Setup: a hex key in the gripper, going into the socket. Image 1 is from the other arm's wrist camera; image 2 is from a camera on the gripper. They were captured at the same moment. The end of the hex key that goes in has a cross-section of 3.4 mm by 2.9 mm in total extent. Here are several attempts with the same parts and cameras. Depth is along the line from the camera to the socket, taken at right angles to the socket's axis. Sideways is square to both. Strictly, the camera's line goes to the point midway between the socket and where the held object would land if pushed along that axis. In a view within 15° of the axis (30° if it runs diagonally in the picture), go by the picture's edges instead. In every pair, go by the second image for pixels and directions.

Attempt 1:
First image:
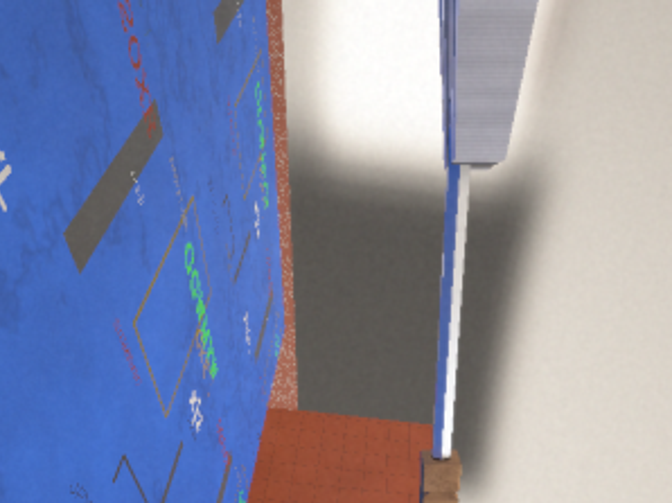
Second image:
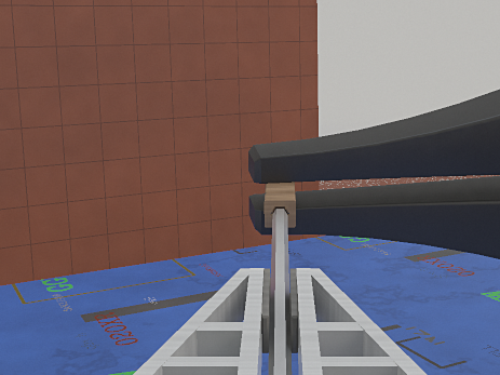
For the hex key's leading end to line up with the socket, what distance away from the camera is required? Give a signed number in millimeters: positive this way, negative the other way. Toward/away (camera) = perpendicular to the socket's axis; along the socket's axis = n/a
0.0

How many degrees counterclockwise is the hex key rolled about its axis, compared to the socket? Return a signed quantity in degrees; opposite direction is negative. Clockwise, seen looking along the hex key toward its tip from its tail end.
0.0

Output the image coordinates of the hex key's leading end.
(280, 214)

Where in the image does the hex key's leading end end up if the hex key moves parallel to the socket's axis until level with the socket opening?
(280, 214)

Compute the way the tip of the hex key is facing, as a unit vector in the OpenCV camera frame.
[0.00, -0.30, 0.96]

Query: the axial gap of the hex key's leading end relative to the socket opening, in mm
0.1 mm

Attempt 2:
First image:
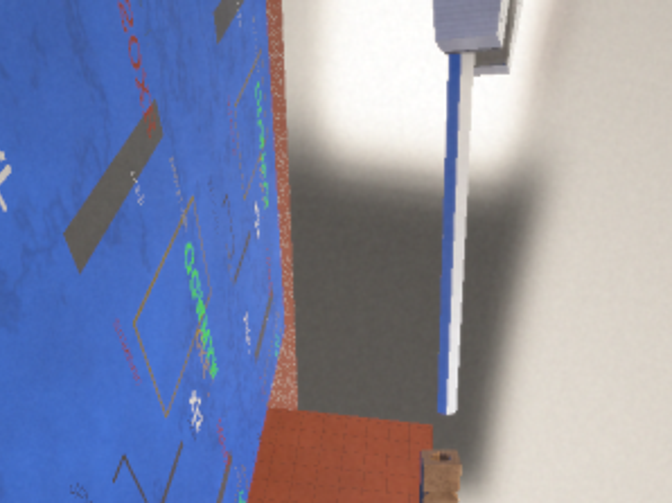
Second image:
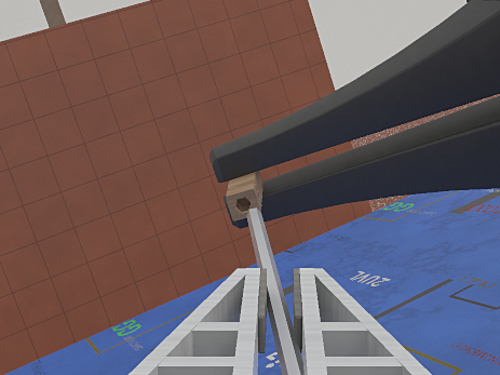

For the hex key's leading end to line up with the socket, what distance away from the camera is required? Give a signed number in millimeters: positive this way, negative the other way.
+1.3

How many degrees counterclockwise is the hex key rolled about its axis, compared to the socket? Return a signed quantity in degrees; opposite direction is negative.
-5.3

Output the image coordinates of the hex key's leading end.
(253, 214)

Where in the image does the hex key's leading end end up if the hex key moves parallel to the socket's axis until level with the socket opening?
(255, 201)

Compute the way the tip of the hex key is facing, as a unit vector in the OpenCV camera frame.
[-0.12, -0.30, 0.95]

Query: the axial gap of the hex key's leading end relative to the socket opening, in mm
8.9 mm

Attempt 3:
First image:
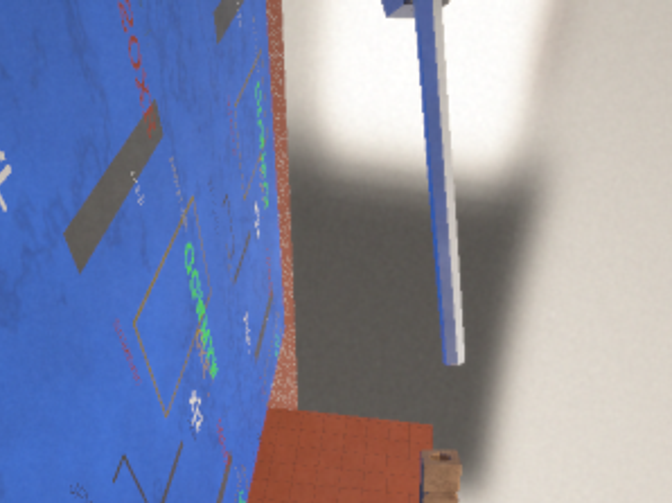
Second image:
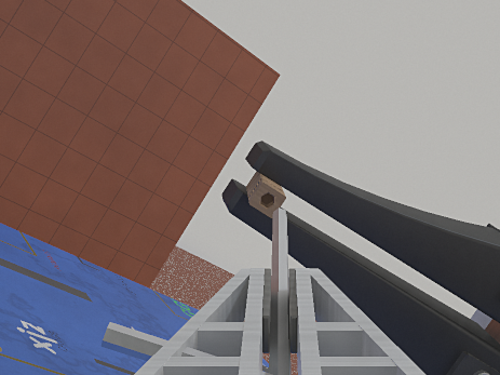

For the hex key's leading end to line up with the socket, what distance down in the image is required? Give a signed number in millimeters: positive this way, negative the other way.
0.0

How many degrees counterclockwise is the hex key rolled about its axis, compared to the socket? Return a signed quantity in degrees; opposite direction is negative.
+13.7

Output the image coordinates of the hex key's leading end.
(280, 214)

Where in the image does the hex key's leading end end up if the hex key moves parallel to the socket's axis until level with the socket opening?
(275, 200)

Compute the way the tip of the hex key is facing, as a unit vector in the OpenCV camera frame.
[0.00, -0.30, 0.96]

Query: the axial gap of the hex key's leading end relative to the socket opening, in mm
16.0 mm

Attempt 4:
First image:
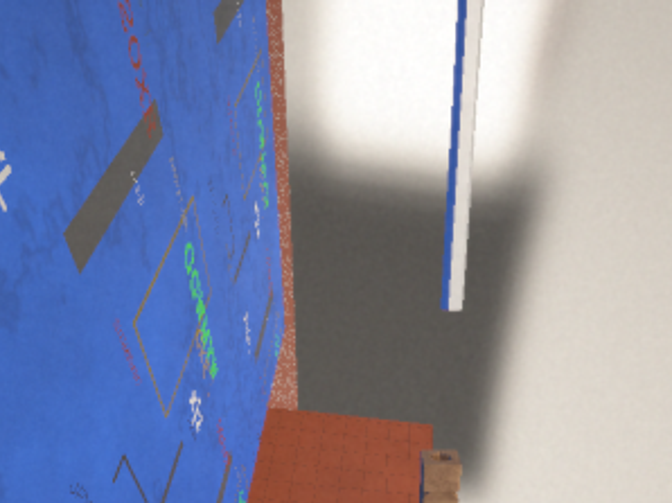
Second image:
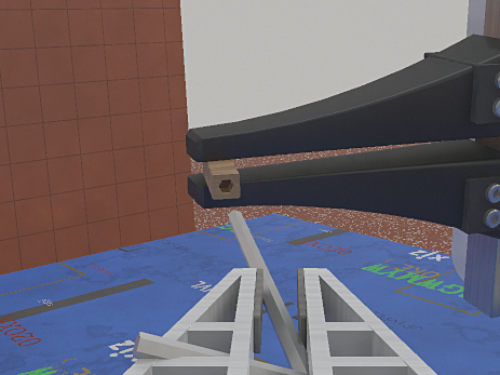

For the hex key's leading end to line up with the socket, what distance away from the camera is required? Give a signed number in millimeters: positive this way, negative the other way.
+0.8

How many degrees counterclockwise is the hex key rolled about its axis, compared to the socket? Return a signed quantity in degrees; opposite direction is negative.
-21.7

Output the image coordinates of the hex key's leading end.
(234, 216)

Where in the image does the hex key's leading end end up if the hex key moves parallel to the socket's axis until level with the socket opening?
(221, 185)

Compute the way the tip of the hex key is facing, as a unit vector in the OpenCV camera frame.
[-0.20, -0.29, 0.94]

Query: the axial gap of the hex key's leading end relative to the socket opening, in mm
23.3 mm

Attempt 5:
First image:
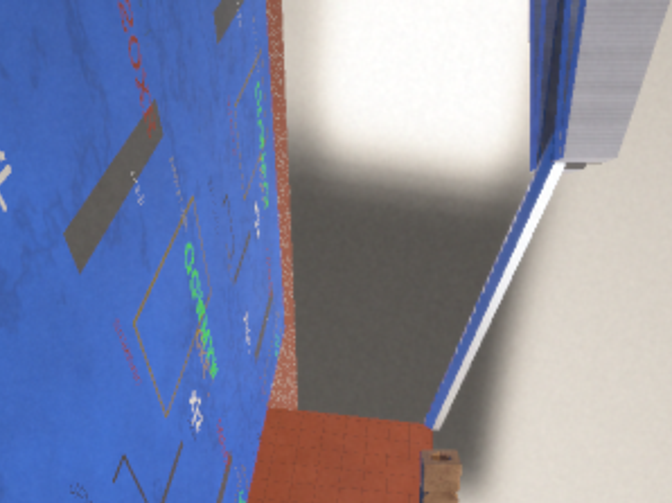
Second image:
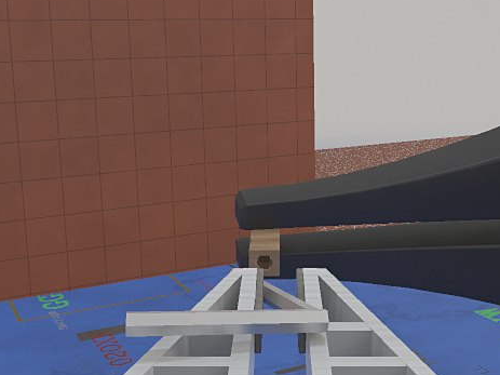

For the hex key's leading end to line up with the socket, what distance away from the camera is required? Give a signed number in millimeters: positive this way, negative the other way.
-1.9

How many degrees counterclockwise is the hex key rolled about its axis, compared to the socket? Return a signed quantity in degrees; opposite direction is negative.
-2.8

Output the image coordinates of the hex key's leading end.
(235, 274)

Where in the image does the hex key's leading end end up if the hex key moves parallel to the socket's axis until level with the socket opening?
(236, 268)

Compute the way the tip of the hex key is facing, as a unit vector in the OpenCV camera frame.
[-0.21, 0.03, 0.98]

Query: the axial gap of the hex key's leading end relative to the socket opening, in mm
3.4 mm
